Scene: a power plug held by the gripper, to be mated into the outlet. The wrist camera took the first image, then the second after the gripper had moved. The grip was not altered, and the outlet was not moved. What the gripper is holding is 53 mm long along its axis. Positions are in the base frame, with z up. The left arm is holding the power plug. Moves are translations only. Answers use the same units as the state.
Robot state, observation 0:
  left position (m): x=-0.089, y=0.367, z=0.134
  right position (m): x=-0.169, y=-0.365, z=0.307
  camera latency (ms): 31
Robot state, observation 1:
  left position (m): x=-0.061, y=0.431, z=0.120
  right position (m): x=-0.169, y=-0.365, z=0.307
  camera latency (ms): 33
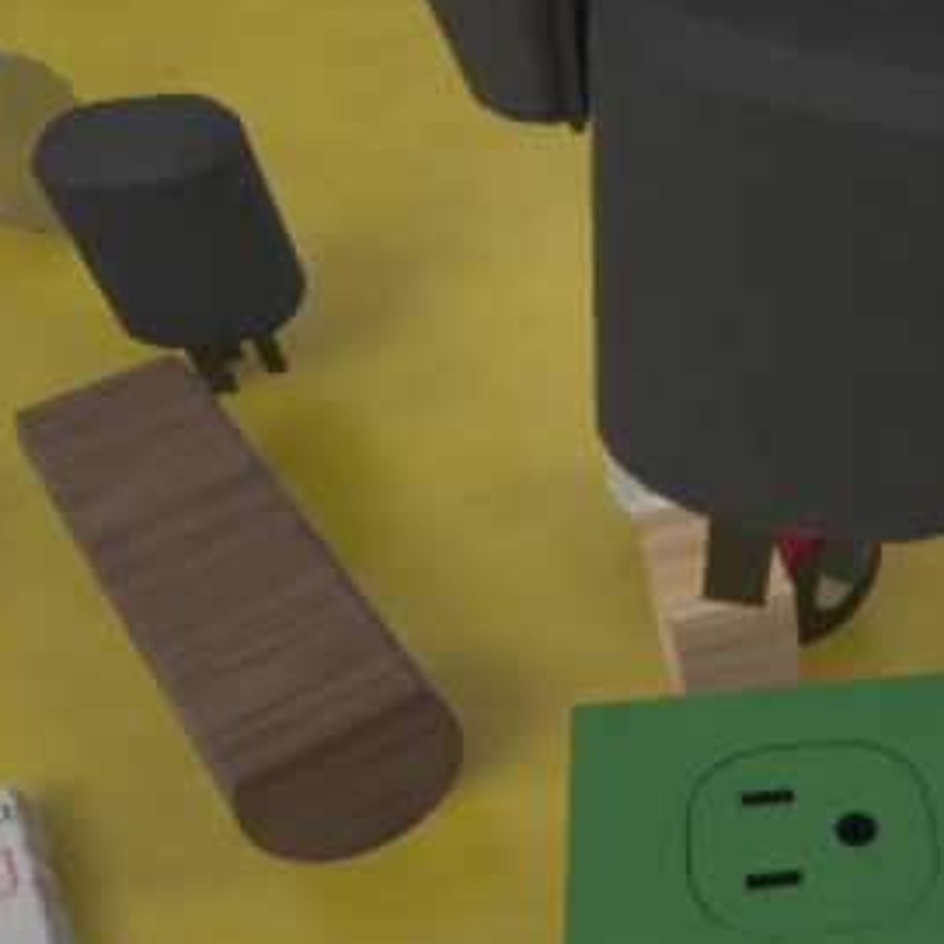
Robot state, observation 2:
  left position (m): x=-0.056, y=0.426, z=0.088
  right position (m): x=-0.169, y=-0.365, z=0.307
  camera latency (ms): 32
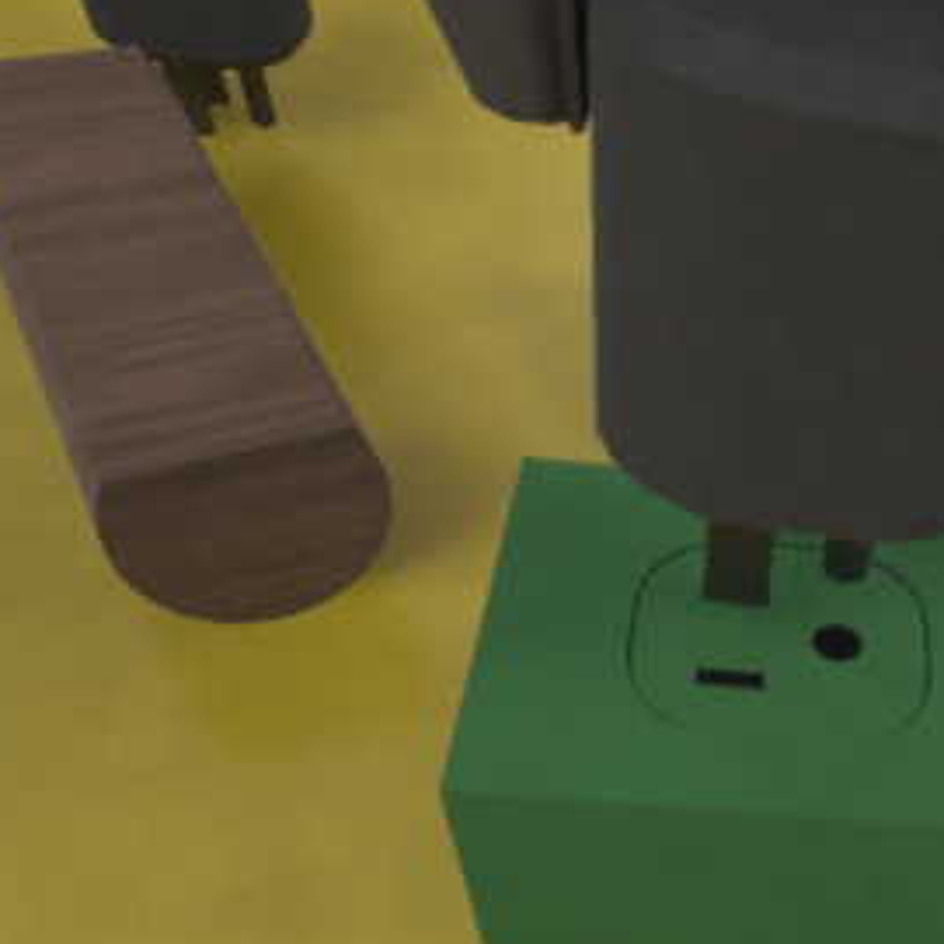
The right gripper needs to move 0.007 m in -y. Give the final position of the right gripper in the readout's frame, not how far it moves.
x=-0.169, y=-0.372, z=0.307
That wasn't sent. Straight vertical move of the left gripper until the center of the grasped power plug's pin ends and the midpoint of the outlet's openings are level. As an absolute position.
x=-0.056, y=0.426, z=0.081
